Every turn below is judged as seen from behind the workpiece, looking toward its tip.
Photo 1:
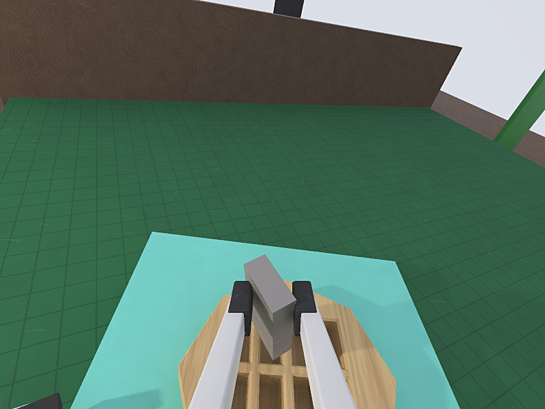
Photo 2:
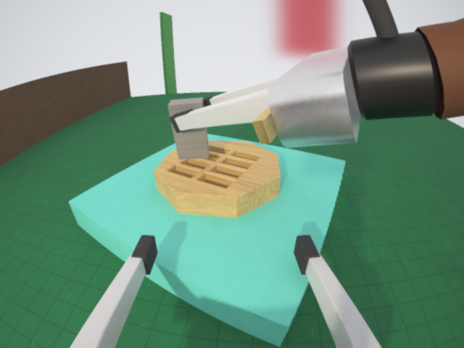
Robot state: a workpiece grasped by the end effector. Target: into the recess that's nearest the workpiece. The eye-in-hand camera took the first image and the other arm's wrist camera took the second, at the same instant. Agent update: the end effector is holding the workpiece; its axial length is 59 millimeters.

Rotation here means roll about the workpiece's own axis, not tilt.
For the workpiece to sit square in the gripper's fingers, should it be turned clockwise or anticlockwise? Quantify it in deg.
30° clockwise
